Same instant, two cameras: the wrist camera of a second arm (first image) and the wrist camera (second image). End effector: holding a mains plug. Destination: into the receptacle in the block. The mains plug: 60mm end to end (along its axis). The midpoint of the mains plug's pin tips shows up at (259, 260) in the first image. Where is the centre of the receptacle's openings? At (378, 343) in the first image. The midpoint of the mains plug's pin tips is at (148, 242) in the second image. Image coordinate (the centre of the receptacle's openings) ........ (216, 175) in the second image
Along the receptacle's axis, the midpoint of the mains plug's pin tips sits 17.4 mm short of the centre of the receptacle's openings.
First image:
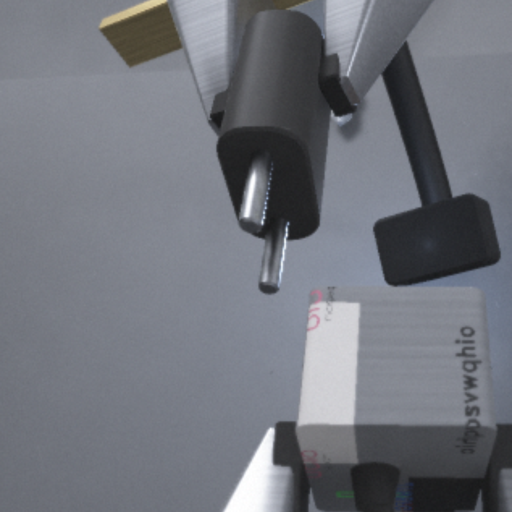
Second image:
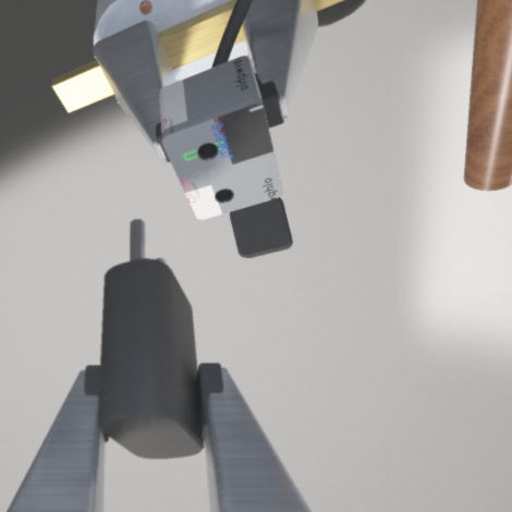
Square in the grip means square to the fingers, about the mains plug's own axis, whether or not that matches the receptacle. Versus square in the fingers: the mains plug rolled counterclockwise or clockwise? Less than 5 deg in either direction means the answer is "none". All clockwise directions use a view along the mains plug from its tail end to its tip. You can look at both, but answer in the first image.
Counterclockwise
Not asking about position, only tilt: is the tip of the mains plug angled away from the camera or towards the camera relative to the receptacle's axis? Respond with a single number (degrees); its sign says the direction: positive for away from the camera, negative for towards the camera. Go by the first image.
0
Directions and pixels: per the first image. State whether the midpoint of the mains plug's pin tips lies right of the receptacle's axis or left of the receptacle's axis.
Left
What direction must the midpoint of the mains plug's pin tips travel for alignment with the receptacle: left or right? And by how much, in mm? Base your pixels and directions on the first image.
Right, 24 mm
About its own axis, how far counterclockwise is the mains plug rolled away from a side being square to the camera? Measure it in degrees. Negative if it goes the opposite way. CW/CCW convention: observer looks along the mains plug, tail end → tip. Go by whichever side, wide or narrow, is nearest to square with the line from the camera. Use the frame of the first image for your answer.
-16
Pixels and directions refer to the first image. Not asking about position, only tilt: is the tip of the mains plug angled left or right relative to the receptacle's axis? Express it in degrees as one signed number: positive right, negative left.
0
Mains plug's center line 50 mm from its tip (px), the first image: (286, 96)
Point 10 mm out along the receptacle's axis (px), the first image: (380, 299)
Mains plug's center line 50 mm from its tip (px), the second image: (152, 400)
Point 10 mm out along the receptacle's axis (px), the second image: (220, 197)
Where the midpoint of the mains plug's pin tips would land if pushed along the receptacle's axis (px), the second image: (147, 202)
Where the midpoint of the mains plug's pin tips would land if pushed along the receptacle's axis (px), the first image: (247, 335)
